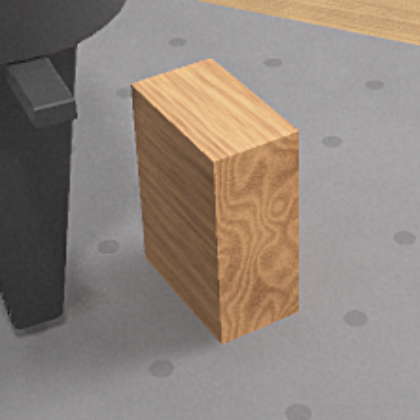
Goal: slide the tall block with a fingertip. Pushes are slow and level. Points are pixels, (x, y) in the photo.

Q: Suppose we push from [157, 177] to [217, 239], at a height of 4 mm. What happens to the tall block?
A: It slides, and turns clockwise by about 5° (seen from above).
